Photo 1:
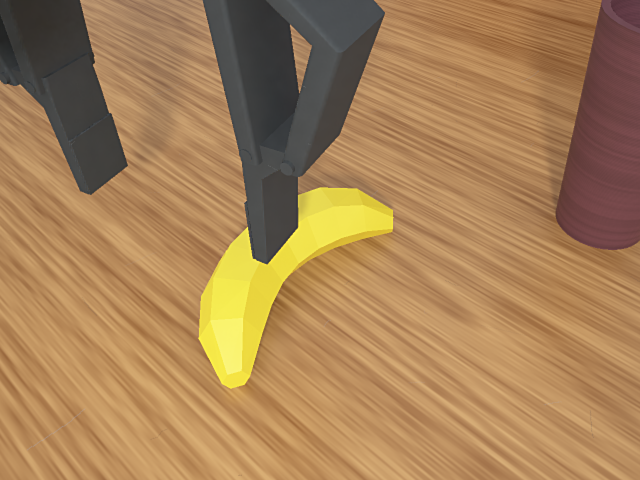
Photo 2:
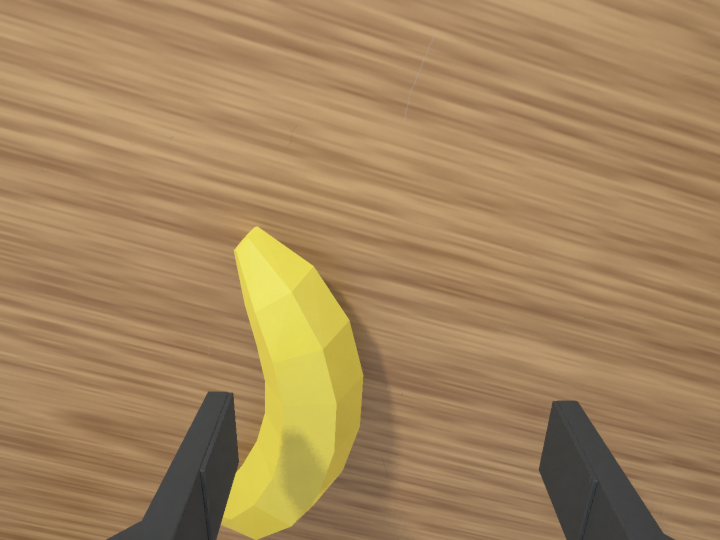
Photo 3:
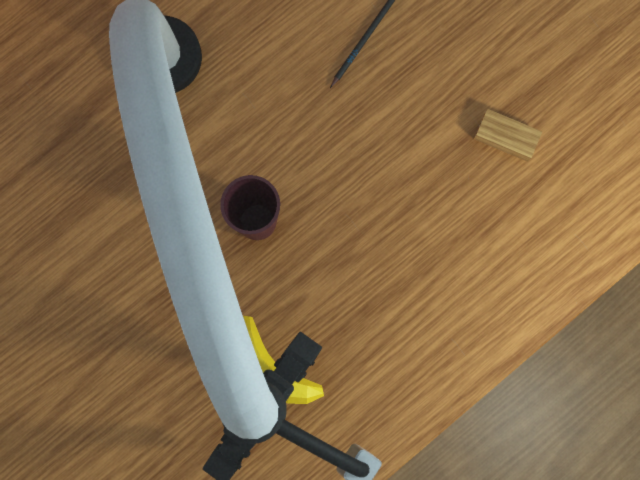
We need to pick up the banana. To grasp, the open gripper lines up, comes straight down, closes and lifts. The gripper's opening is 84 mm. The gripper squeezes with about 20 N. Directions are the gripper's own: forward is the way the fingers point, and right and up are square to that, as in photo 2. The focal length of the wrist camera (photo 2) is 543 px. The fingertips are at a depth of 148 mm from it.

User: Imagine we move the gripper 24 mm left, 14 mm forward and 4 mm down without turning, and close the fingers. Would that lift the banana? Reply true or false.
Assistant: false

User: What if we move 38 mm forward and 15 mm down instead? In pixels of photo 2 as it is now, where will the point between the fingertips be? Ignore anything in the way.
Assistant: [384, 391]
